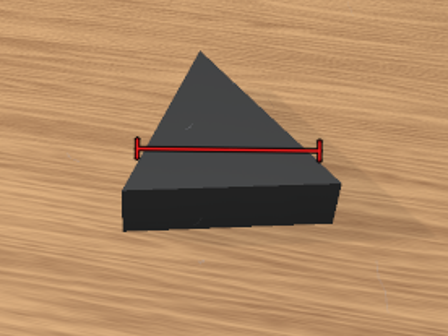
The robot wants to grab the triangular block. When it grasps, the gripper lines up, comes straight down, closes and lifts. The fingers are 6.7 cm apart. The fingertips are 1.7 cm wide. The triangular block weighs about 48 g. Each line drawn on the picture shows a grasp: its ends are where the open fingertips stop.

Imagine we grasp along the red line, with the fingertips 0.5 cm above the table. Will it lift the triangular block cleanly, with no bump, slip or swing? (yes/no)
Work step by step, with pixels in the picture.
Open fingertips: (137, 148) and (319, 150)
Way in: clear.
The fingers overlap it by 1.2 cm from their tips.
Width at the pads: 4.8 cm
Once gripped, the pads press on it about 20° from head-on.
Weight: about 48 g
Center of mass: (218, 150), 0.5 cm horizontally from the middle of where it's gripped
The pads can hold that.
Answer: yes
